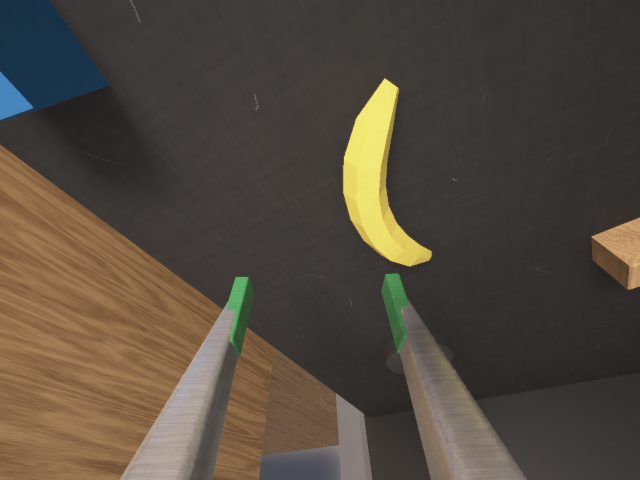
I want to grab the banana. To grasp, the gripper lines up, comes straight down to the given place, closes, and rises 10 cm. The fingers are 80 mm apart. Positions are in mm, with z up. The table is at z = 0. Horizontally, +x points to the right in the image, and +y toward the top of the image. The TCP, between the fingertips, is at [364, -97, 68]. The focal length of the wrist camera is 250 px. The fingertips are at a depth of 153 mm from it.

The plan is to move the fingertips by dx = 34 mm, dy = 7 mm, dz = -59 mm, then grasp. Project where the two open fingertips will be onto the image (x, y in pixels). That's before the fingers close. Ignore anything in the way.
[308, 218] and [411, 216]

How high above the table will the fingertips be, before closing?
8 mm

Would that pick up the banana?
Yes

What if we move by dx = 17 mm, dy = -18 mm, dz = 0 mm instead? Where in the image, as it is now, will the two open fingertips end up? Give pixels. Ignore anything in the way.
[283, 302] and [404, 300]

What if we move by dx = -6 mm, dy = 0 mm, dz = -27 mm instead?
[250, 254] and [365, 252]

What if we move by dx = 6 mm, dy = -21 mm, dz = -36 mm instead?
[272, 266] and [376, 264]

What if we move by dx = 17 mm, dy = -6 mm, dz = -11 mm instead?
[282, 277] and [403, 274]
